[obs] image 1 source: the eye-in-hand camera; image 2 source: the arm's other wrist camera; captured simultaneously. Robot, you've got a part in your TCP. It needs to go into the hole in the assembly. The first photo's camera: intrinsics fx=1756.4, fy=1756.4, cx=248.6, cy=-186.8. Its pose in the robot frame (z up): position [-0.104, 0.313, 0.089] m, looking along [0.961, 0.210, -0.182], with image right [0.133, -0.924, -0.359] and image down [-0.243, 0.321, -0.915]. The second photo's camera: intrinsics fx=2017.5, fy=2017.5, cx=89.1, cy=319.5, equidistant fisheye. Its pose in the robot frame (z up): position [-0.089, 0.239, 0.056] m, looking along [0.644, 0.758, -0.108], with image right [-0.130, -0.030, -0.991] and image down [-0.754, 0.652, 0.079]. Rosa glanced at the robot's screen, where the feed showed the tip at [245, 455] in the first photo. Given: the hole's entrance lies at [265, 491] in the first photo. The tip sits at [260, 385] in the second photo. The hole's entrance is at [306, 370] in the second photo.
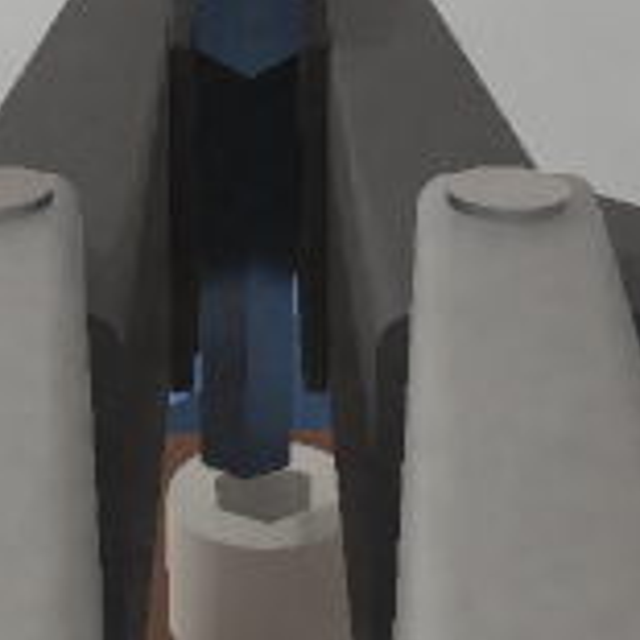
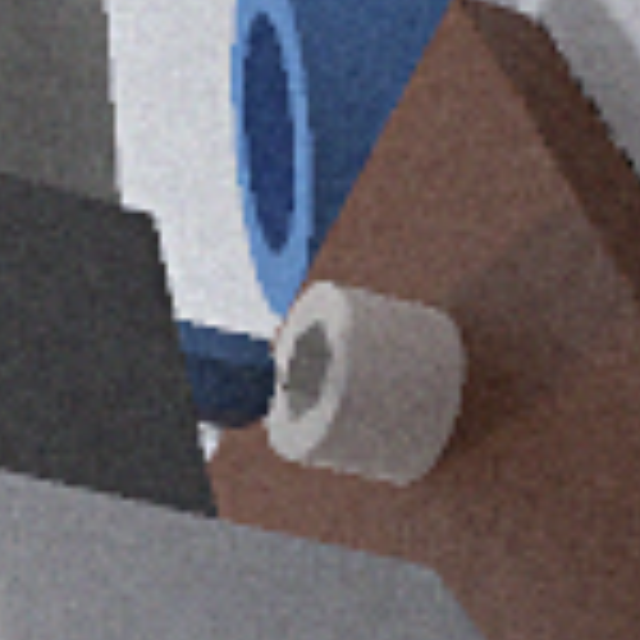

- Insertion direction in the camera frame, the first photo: [0.00, 0.99, 0.17]
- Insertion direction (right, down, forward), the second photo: [0.92, 0.22, 0.32]
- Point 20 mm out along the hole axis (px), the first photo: [267, 216]
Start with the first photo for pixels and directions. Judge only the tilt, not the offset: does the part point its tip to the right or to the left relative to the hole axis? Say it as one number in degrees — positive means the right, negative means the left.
0
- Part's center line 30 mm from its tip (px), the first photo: [249, 33]
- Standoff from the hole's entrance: 3.5 mm
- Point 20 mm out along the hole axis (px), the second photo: [54, 310]
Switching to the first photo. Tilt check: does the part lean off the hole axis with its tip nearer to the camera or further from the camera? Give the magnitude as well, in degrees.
Further, 2 deg
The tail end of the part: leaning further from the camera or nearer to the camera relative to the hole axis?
Nearer
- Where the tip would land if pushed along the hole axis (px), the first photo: [245, 501]
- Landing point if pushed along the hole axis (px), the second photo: [302, 395]
